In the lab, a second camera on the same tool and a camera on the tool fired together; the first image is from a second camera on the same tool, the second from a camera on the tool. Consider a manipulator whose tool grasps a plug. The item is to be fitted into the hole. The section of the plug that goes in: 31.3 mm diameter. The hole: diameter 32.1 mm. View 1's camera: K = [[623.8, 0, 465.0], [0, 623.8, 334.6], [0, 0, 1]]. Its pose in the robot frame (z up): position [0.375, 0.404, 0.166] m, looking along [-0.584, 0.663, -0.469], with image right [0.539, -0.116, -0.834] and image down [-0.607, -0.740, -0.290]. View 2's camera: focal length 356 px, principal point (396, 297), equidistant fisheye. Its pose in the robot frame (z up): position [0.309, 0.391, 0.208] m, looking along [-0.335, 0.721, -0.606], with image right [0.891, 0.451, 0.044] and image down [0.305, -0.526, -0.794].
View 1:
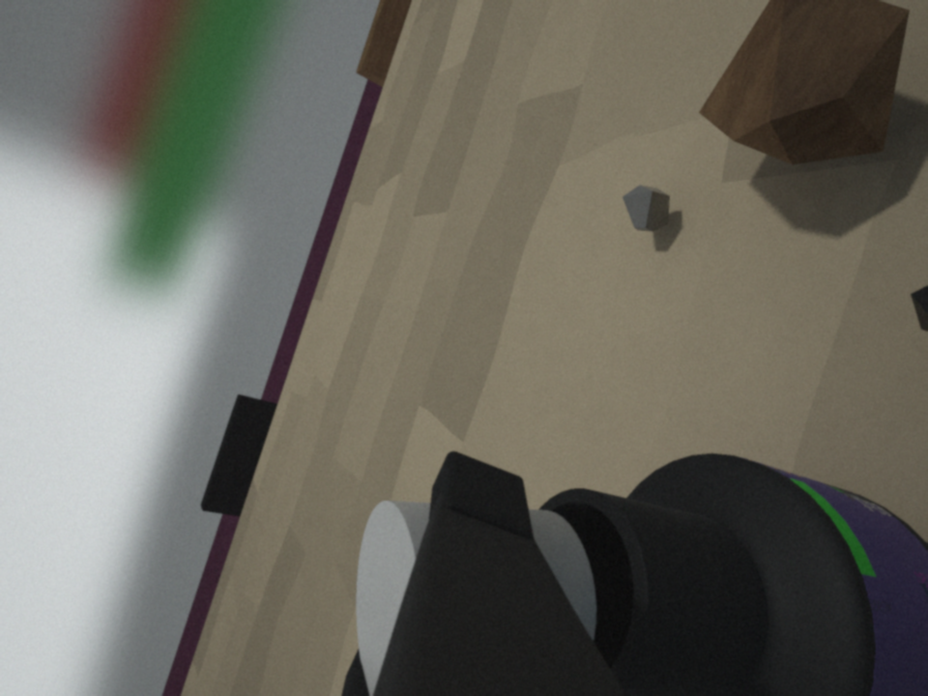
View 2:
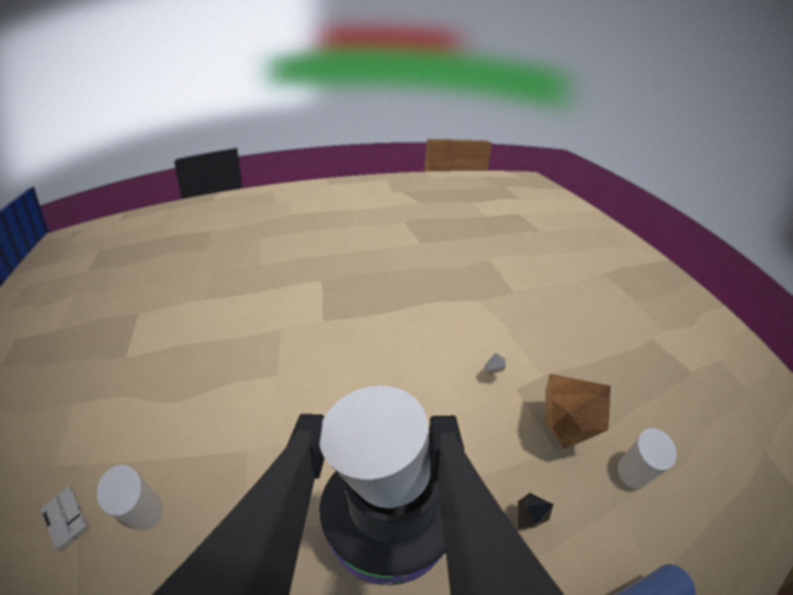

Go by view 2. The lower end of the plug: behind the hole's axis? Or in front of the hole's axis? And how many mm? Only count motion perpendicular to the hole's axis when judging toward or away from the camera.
0.0 mm

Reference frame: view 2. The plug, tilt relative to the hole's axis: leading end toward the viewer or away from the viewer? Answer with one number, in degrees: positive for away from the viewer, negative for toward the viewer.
1

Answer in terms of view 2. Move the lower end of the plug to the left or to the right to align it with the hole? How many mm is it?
1.0 mm right

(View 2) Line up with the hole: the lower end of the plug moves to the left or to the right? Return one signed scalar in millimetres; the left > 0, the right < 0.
-1.0
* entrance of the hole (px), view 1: (569, 589)
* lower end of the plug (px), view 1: (548, 590)
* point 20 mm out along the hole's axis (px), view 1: (481, 577)
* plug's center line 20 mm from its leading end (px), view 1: (450, 599)
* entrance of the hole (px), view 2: (393, 476)
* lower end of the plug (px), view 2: (391, 471)
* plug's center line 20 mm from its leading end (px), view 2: (380, 447)
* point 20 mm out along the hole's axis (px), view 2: (395, 453)
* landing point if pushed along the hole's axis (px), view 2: (390, 476)
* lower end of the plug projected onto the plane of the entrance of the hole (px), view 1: (566, 592)
